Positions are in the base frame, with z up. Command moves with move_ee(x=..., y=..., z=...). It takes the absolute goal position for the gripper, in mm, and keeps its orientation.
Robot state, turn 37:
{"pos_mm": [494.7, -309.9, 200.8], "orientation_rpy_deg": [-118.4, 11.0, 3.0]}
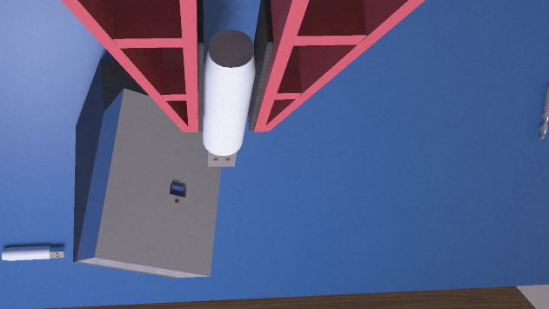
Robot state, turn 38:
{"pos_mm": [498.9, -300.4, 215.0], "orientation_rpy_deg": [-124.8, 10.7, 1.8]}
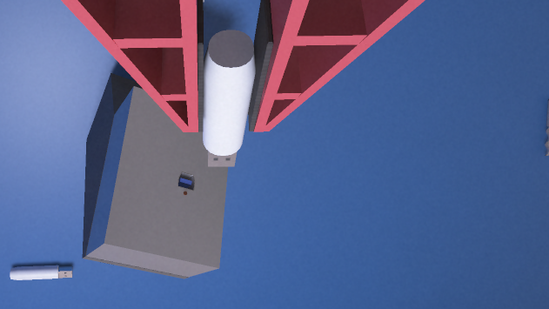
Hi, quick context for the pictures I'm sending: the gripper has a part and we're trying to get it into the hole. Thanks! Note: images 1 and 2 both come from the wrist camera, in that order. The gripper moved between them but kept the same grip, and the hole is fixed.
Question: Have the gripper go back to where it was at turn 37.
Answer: move_ee(x=494.7, y=-309.9, z=200.8)

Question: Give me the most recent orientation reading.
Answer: [-124.8, 10.7, 1.8]

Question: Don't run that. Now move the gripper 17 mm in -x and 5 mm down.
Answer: move_ee(x=481.9, y=-300.4, z=210.0)
